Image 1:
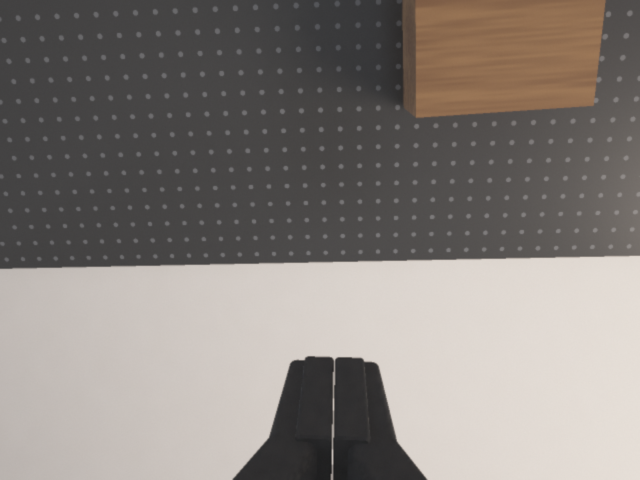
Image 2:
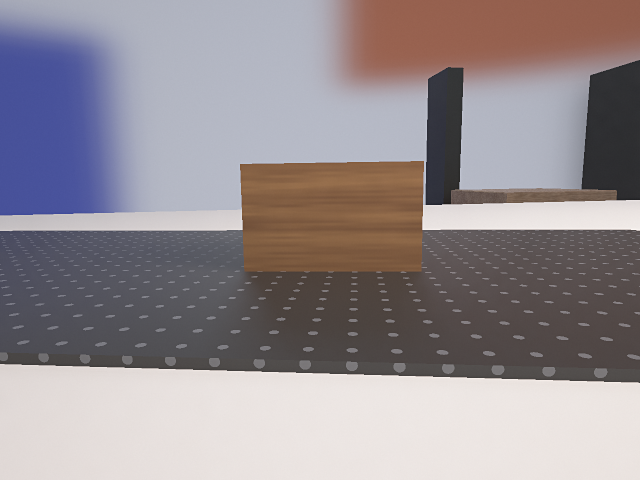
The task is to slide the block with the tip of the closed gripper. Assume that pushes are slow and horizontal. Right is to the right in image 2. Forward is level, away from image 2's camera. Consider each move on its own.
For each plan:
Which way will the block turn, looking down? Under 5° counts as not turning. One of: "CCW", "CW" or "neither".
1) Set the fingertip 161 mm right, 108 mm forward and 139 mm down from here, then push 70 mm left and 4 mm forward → CCW
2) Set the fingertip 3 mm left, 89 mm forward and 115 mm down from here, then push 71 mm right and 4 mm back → neither
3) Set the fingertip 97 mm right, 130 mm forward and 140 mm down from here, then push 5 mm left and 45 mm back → CW
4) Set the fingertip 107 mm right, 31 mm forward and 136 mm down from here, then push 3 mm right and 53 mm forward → CCW
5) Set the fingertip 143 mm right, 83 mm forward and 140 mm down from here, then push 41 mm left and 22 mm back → CW
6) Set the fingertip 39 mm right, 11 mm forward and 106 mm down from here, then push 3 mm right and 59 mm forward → CW
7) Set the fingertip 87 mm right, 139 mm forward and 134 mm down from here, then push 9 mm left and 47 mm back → neither
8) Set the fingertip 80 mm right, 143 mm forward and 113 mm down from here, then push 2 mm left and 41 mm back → neither
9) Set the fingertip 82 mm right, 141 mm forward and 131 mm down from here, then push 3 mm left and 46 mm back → neither
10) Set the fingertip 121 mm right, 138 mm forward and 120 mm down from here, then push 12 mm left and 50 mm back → CW
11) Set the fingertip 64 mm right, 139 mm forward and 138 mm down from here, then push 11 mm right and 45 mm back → neither
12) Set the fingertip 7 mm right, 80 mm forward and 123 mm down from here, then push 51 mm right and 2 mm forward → neither
